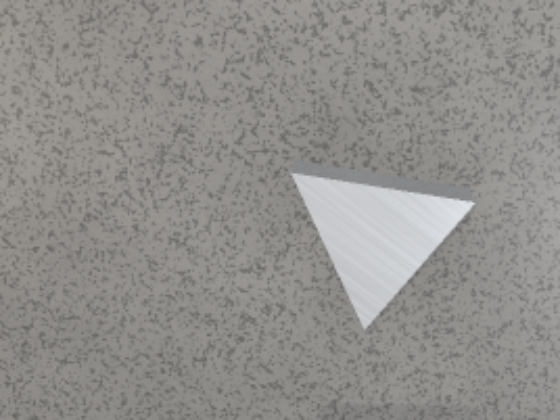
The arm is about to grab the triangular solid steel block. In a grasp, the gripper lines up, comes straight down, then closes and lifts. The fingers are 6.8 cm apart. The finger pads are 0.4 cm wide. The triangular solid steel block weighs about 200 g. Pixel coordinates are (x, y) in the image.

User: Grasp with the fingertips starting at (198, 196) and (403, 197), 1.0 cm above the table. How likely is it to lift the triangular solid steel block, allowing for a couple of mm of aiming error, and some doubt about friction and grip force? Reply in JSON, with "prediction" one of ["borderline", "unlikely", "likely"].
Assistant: {"prediction": "unlikely"}
